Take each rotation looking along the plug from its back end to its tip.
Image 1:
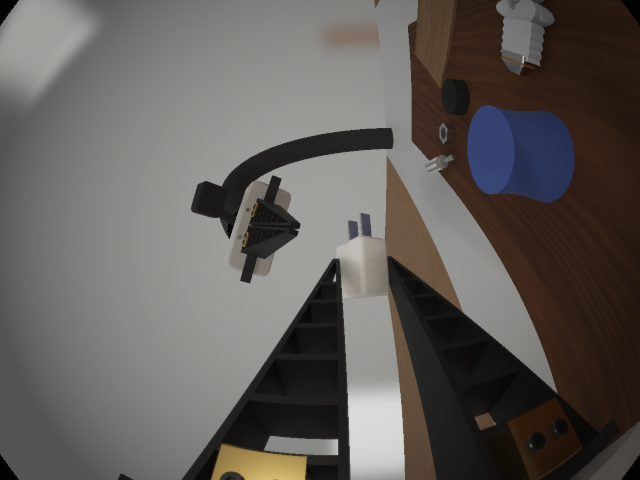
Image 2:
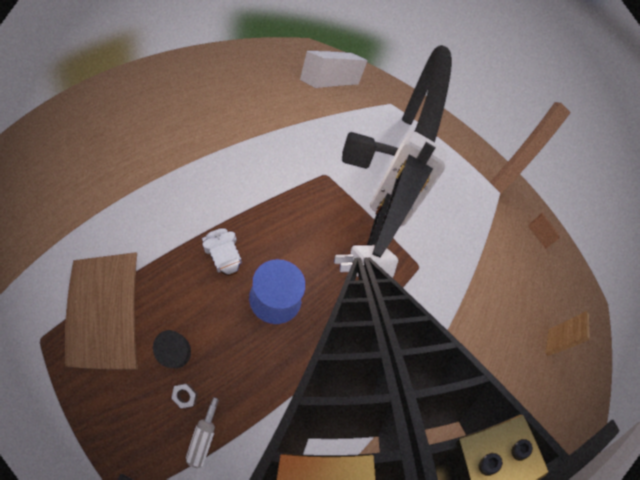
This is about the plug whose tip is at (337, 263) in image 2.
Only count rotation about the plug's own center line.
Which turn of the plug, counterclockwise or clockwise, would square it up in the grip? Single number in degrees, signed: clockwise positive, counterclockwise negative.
-30
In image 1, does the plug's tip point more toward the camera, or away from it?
Away
